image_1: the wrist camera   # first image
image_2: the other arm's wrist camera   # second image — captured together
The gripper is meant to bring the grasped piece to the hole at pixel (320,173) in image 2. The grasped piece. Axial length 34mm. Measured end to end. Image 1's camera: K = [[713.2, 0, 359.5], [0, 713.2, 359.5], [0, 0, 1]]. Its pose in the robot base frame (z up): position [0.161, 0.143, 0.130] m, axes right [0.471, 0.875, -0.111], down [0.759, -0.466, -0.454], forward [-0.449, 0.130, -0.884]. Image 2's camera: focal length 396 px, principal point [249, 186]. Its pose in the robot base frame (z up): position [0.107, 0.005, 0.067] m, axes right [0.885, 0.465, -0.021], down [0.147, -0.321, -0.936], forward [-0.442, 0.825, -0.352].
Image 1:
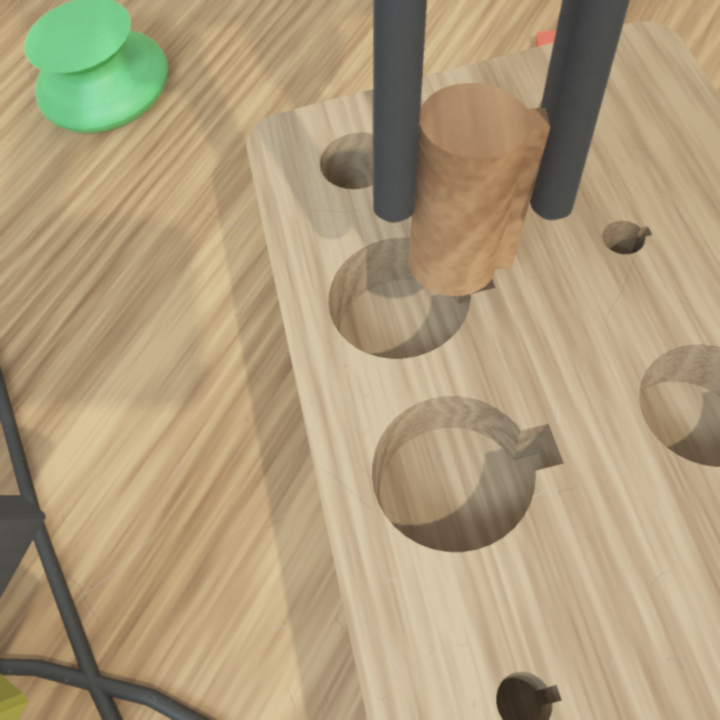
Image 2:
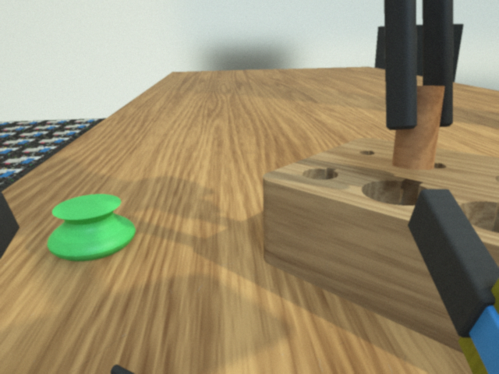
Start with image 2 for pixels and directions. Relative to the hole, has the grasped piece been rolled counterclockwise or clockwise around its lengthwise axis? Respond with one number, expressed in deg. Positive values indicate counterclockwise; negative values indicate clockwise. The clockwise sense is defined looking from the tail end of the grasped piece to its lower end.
-12

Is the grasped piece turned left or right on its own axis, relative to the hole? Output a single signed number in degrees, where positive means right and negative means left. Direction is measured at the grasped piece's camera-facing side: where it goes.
-12

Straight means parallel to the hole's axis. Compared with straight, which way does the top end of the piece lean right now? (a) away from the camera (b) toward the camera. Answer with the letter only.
a

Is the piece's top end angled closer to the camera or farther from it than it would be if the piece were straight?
It's angled farther from the camera.

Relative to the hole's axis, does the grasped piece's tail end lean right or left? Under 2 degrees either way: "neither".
neither

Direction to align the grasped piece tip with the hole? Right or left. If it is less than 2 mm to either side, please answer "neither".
left

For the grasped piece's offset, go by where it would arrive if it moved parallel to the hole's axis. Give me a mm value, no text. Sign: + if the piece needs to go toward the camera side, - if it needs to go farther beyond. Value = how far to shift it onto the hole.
-7.9
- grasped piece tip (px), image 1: [452, 260]
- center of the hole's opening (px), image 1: [356, 159]
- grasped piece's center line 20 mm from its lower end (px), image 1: [463, 186]
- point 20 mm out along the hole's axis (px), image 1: [345, 92]
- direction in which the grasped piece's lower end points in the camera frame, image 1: [0.01, 0.52, 0.85]
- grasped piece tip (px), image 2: [412, 166]
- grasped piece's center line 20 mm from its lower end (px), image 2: [417, 120]
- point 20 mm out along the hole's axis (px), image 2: [321, 134]
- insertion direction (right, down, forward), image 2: [0.02, 0.94, 0.35]
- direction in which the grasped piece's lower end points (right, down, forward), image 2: [-0.02, 0.97, 0.24]
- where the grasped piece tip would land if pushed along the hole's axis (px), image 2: [409, 185]
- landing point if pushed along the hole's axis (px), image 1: [452, 286]
